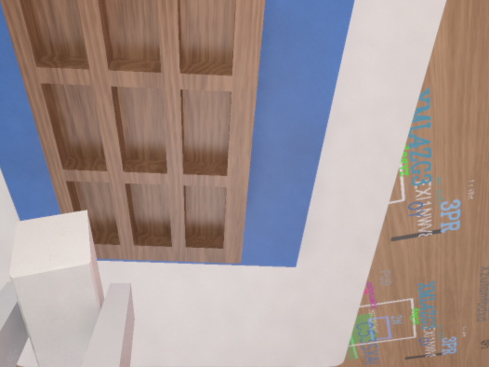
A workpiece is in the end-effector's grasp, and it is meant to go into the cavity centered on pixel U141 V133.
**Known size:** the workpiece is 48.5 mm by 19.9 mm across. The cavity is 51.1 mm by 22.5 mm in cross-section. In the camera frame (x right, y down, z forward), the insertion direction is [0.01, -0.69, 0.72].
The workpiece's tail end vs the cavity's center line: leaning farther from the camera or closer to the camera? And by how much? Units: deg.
closer, 19°
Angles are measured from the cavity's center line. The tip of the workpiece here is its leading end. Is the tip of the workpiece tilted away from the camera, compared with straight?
Yes
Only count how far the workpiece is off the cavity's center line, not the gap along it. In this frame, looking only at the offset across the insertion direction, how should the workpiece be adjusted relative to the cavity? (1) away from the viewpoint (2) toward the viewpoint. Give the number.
1
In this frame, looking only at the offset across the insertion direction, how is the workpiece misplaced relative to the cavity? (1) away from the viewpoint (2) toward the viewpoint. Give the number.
2
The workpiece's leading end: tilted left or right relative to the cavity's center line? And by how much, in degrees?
left, 11°
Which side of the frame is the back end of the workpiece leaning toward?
Right
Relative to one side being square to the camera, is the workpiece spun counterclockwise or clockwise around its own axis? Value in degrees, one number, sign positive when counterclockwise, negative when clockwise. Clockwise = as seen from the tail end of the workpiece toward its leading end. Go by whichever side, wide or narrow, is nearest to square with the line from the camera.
+10
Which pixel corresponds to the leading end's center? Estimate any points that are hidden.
[67, 277]
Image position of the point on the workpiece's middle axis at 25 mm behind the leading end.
[68, 334]
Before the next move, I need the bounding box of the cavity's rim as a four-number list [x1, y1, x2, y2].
[110, 86, 167, 173]
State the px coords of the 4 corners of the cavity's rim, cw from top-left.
[110, 86], [162, 88], [167, 173], [123, 172]
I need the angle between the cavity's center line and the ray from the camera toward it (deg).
40°
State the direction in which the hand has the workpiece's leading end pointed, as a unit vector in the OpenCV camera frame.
[-0.28, -0.48, 0.83]
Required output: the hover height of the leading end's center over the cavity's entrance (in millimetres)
92.4 mm
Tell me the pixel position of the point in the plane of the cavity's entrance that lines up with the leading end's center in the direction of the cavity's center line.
[117, 108]
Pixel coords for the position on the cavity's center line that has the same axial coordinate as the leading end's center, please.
[103, 302]
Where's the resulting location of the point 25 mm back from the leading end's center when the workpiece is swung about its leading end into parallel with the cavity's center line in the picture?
[45, 350]
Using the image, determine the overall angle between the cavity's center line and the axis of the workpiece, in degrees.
22°
